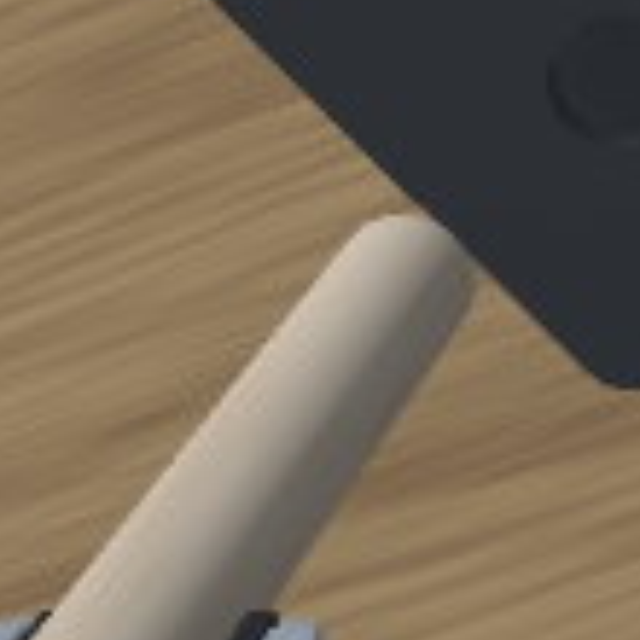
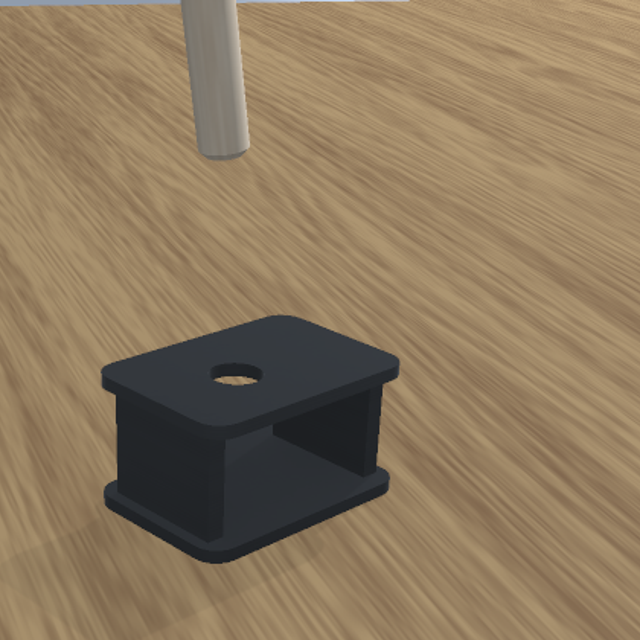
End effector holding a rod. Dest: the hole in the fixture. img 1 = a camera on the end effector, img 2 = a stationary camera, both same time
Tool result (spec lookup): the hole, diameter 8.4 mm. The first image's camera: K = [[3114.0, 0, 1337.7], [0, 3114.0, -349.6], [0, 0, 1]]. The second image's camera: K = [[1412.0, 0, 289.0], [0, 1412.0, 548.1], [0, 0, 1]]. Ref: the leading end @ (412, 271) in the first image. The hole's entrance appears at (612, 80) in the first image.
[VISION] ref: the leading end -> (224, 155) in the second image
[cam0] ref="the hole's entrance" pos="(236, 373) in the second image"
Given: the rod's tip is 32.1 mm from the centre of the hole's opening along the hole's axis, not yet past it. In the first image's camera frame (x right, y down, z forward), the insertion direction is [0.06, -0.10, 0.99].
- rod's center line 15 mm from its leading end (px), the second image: (212, 43)
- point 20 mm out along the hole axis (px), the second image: (239, 243)

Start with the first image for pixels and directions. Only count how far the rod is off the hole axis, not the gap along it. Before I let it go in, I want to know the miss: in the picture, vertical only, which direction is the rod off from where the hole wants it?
Down

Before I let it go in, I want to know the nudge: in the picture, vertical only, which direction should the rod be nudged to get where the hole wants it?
Up

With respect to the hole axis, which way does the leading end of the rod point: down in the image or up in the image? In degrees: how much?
up, 7 degrees

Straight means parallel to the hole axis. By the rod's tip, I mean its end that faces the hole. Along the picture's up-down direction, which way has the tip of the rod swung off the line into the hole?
Upward

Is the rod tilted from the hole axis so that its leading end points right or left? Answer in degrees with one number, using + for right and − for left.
-2
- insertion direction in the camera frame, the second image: [-0.04, 0.87, 0.49]
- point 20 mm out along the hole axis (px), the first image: (508, 165)
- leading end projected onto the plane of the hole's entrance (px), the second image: (220, 369)
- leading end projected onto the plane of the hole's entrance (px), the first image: (594, 117)
